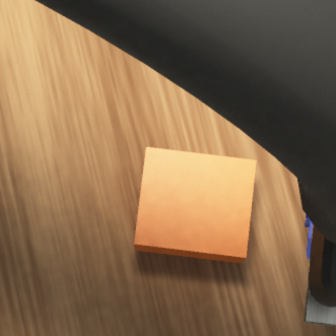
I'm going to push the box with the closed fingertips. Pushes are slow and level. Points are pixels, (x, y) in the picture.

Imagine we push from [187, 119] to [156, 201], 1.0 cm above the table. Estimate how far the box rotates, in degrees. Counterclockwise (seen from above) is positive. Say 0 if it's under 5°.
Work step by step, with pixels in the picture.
In the picture, it goes mostly down.
The center of mass is at [194, 206].
The push's line passes left of the center of mass.
Pushing down, left of the center of mass, turns it counterclockwise.
Answer: 35
